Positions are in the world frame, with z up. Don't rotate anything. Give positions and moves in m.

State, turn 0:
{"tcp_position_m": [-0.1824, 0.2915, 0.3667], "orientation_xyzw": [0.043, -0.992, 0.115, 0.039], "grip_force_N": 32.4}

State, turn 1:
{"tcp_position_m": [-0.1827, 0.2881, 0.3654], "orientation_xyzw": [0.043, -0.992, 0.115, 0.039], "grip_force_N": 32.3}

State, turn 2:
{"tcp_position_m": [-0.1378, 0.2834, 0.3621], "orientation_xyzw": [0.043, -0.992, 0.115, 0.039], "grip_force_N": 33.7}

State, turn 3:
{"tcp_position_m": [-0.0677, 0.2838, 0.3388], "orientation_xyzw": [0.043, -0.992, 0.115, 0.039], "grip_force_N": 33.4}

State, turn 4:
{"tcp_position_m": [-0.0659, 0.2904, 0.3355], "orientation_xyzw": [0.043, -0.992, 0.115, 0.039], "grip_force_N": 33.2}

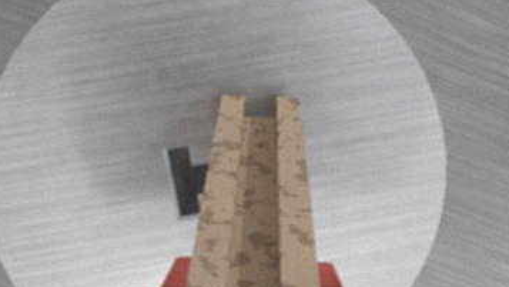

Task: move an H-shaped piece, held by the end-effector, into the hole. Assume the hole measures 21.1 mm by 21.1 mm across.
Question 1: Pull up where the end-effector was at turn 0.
[-0.1824, 0.2915, 0.3667]

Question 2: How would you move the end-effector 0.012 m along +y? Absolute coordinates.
[-0.0659, 0.3024, 0.3355]
